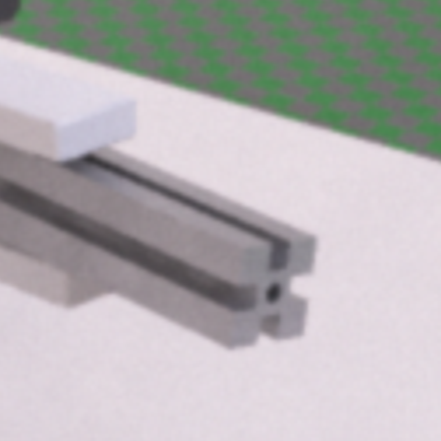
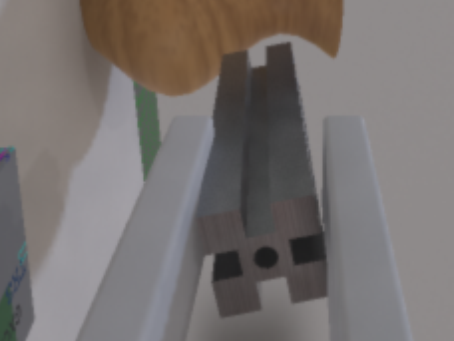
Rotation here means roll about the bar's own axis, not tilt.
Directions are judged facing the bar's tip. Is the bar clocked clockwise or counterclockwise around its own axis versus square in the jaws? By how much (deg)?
10° clockwise
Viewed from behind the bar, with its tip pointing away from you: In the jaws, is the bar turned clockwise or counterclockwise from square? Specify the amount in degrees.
10° counterclockwise
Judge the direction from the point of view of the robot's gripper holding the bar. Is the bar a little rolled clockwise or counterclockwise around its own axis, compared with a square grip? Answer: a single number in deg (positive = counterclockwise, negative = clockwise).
10
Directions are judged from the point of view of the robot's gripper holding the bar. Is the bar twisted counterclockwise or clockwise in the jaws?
Counterclockwise
